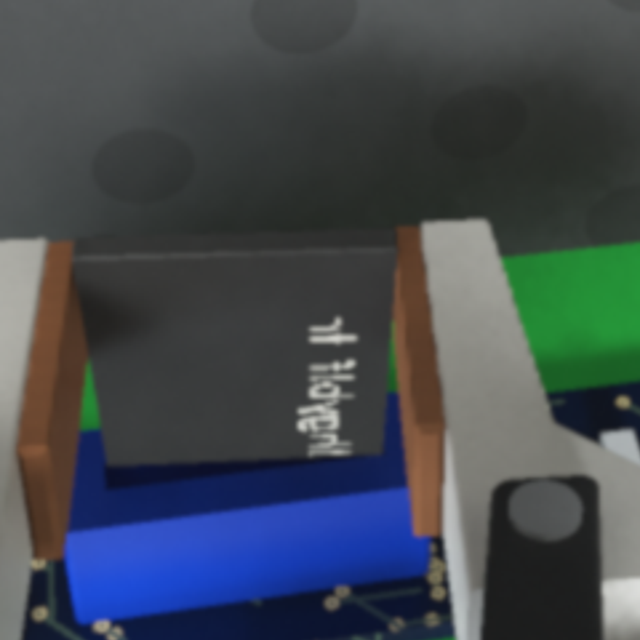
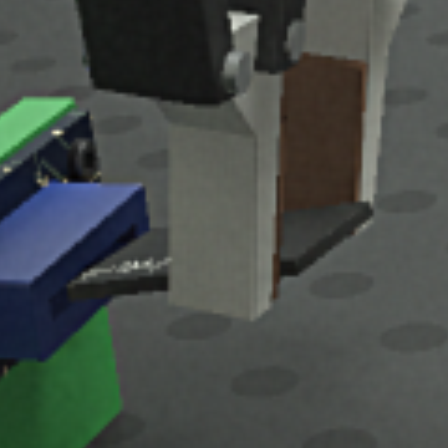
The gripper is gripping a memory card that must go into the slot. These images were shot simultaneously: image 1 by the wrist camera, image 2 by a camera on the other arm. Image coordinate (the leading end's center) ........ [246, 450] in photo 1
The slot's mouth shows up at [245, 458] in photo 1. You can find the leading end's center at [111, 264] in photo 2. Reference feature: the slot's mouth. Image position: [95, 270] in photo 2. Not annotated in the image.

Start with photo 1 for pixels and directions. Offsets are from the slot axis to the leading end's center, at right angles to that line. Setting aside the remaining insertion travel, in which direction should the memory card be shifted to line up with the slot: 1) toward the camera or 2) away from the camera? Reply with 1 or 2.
2
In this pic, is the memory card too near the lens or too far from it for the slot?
Too near
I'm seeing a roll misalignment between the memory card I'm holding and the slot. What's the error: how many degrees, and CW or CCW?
6° CW
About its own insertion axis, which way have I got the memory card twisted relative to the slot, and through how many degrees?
Clockwise, through 6 degrees.
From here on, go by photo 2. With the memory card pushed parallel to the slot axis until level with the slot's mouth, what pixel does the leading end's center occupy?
[93, 263]
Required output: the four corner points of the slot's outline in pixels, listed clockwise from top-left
[48, 299], [135, 222], [138, 243], [52, 321]
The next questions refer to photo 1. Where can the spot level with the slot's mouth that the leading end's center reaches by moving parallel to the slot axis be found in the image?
[247, 468]
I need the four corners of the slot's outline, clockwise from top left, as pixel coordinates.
[103, 463], [380, 427], [385, 454], [105, 490]
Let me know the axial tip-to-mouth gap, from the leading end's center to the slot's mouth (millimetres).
2.6 mm
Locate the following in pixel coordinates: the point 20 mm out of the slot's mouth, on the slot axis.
[236, 307]
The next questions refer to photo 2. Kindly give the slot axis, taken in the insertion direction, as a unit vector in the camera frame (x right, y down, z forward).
[-0.90, -0.07, 0.44]
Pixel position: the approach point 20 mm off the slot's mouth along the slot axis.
[236, 279]
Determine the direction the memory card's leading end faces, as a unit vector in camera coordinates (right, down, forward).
[-0.86, 0.09, 0.50]
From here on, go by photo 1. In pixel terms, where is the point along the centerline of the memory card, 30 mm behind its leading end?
[237, 257]
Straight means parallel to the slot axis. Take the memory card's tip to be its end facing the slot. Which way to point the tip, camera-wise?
Toward the camera.
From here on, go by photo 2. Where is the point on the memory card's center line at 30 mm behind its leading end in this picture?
[321, 238]
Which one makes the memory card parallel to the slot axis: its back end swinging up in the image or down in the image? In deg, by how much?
down, 9°
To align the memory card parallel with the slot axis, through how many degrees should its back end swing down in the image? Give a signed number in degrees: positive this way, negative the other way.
+9
